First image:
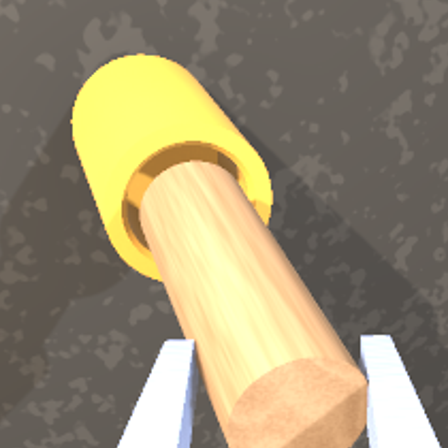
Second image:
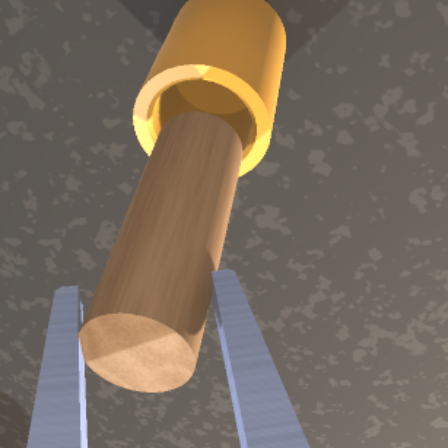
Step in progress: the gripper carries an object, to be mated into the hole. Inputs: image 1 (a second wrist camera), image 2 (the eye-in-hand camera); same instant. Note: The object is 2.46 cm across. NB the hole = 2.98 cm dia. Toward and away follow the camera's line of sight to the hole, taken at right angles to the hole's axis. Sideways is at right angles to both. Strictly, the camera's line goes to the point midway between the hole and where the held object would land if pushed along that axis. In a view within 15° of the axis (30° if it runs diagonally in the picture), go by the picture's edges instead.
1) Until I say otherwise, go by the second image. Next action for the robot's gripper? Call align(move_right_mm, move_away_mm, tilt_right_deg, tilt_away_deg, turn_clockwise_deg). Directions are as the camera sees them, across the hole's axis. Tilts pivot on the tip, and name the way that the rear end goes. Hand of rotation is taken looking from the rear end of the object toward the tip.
align(-1.5, -2.1, 0, 2, 0)
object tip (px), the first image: (193, 212)
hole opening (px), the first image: (190, 207)
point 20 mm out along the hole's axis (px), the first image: (211, 245)
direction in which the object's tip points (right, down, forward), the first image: [-0.34, -0.59, 0.73]
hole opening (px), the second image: (201, 126)
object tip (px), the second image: (199, 149)
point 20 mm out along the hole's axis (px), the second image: (187, 167)
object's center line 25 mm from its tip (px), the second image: (183, 203)
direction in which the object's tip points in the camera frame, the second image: [0.21, -0.54, 0.82]
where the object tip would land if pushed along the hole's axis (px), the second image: (204, 133)
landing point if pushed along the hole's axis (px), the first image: (185, 198)
